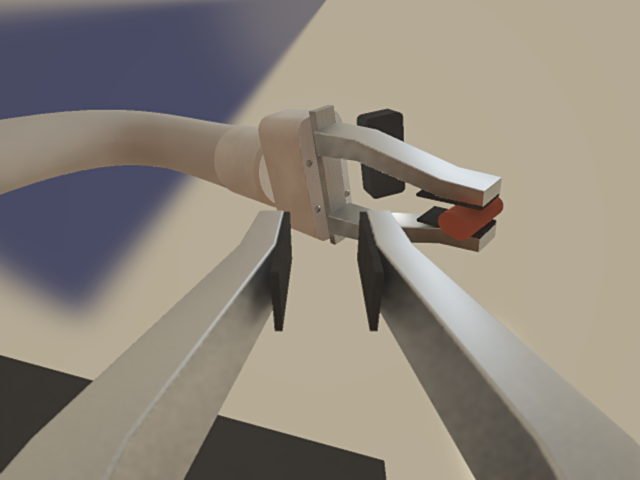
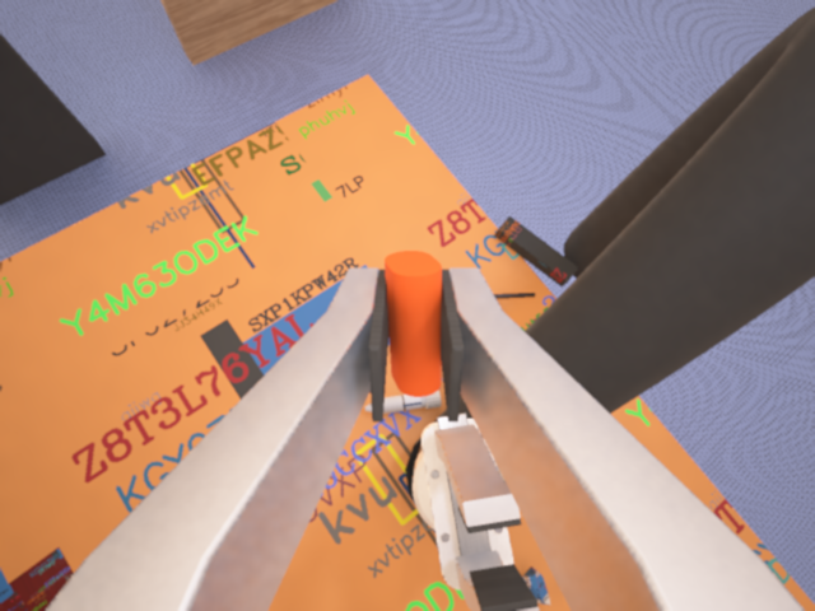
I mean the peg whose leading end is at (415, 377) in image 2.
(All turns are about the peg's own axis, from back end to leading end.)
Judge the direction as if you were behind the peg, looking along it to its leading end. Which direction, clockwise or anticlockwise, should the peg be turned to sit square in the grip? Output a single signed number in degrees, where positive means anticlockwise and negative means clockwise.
-18
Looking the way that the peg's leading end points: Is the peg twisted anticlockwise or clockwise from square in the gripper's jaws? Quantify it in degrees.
Anticlockwise, 18 degrees
